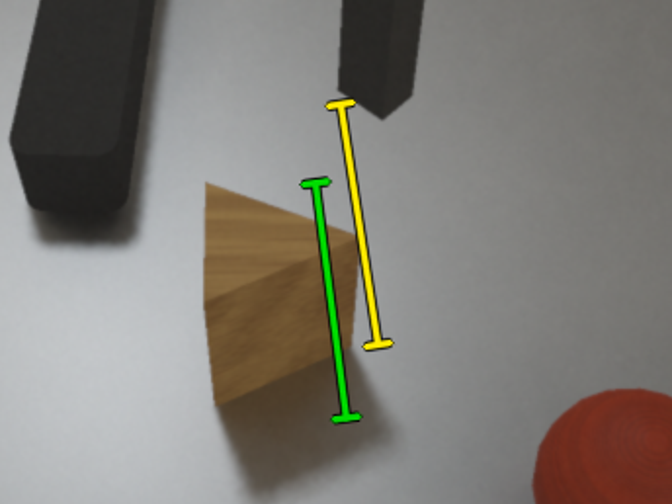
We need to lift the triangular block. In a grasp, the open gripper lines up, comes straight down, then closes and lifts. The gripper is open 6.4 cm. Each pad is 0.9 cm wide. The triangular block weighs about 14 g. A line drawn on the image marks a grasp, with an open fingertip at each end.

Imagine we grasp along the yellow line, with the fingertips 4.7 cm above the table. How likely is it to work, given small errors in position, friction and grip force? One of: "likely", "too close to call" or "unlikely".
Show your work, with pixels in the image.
Open fingertips: [340, 104] and [378, 344]
Way in: clear.
Between the pads: nothing. They close 0.3 cm short of it.
Answer: unlikely
